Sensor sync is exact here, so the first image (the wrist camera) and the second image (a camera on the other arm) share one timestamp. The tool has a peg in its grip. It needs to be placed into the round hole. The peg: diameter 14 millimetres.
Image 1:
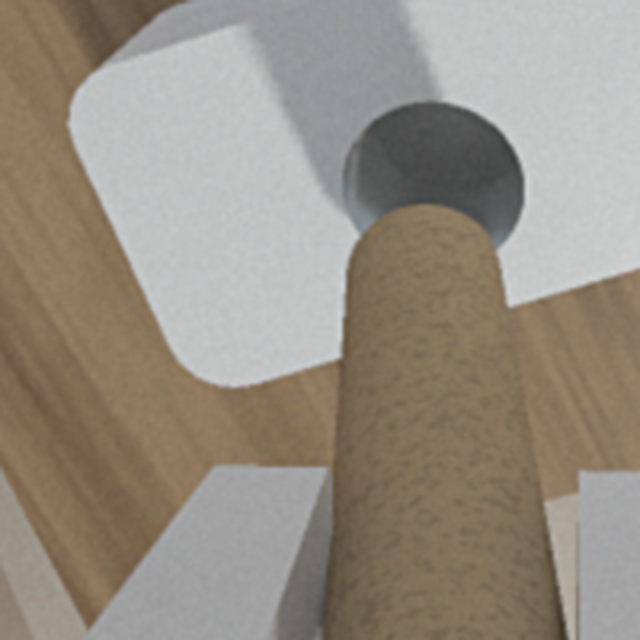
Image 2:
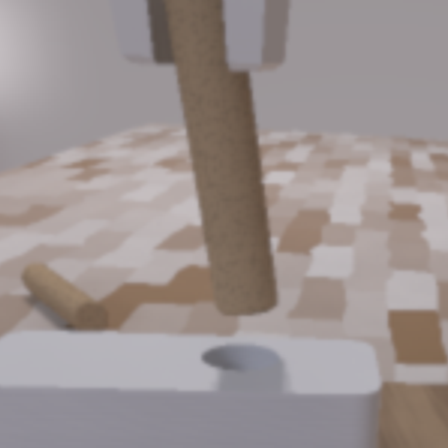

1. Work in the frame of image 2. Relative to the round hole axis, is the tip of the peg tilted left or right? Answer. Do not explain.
right

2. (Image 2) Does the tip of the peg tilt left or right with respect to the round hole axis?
right

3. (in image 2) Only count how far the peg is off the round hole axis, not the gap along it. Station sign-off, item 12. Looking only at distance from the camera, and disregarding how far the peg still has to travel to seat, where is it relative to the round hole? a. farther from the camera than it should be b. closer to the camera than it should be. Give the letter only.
a

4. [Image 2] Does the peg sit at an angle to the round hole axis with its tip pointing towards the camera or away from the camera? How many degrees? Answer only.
towards, 2 deg

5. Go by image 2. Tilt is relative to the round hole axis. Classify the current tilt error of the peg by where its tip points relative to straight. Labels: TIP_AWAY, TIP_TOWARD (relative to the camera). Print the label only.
TIP_TOWARD
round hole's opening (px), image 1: [433, 188]
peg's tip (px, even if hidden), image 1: [424, 273]
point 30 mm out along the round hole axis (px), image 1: [396, 322]
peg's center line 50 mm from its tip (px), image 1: [442, 595]
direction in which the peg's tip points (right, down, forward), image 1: [-0.16, -0.34, 0.93]
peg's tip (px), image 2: [248, 308]
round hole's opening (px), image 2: [240, 356]
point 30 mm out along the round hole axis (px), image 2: [235, 214]
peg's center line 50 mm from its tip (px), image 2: [209, 44]
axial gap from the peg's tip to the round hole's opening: 9.5 mm
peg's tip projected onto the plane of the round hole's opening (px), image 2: [249, 350]
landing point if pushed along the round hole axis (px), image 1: [434, 234]

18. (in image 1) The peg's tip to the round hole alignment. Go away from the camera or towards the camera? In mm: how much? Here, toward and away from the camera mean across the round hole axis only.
towards, 4.6 mm

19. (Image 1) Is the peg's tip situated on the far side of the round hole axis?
yes
